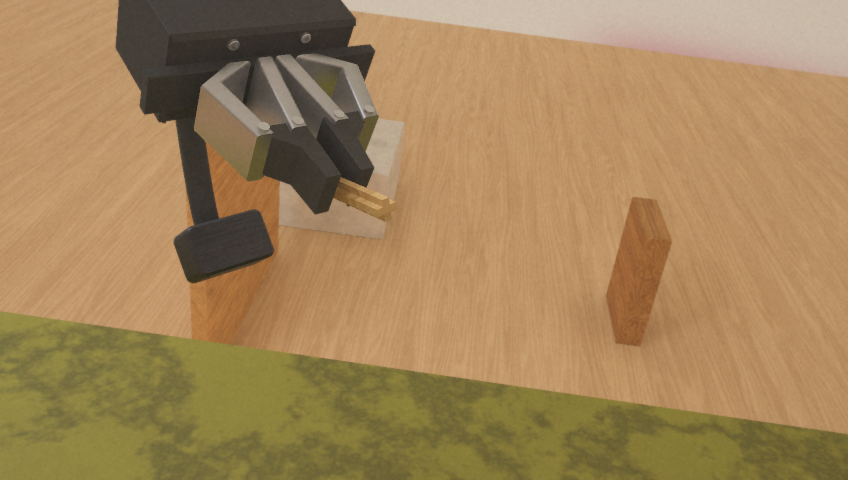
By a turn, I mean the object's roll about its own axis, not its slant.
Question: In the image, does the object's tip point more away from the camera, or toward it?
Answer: Toward
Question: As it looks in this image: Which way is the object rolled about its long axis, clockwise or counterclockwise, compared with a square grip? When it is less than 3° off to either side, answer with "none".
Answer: Counterclockwise
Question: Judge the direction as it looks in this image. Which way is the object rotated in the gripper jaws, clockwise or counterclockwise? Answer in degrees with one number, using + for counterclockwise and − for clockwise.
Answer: 7.1
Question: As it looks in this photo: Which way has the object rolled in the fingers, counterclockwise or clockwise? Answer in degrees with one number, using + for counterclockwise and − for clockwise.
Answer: 7.1
